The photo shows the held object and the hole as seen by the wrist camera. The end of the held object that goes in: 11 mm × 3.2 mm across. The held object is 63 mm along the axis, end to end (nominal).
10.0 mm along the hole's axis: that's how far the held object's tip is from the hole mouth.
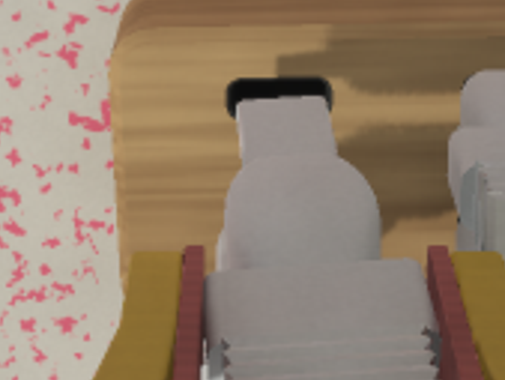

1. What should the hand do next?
Swing the held object's tail end 3° left and 9° toward the camera, pivoting on its tip. Move the held object 0.20 cm away from the camera. Then guide it straight in.
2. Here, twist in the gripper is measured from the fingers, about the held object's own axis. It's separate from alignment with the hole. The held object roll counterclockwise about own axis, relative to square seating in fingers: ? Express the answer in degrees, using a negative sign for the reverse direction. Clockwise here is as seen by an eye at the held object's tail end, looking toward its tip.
2
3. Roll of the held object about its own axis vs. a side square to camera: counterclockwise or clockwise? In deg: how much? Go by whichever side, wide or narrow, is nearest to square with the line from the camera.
7° clockwise
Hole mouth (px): (279, 98)
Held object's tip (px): (281, 108)
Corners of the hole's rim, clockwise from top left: (229, 82), (328, 80), (328, 115), (230, 117)
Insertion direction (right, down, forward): [0.00, -0.42, 0.91]
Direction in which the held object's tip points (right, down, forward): [-0.06, -0.56, 0.83]
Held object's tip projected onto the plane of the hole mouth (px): (279, 83)
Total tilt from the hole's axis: 10°
